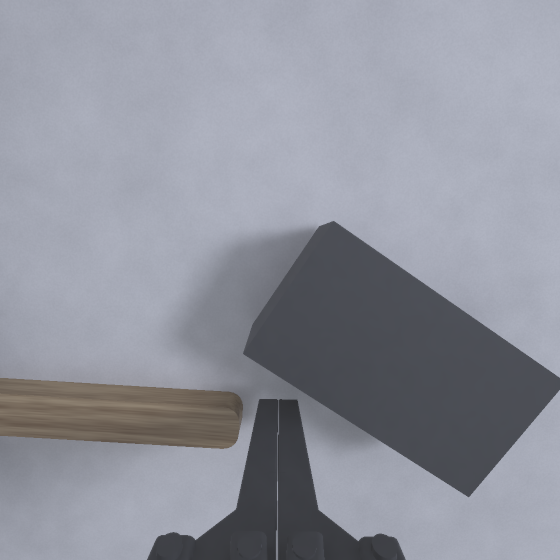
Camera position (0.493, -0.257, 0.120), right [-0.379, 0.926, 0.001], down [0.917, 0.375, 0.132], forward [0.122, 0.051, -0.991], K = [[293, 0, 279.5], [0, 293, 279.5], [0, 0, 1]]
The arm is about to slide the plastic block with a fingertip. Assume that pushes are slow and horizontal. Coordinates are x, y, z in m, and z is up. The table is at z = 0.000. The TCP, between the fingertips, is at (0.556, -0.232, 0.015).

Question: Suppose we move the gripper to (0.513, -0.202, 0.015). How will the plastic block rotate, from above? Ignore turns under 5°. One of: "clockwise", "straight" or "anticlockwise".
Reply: straight

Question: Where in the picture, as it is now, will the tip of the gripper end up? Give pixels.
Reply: (396, 346)

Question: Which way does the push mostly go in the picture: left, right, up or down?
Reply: right

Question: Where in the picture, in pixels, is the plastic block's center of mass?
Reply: (386, 349)

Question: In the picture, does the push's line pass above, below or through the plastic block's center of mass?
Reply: Through it

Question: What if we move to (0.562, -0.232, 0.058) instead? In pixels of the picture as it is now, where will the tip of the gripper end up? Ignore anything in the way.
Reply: (267, 547)

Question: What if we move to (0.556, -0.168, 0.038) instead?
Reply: (462, 530)

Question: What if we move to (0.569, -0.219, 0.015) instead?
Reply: (294, 457)

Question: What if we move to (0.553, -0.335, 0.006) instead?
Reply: (39, 304)
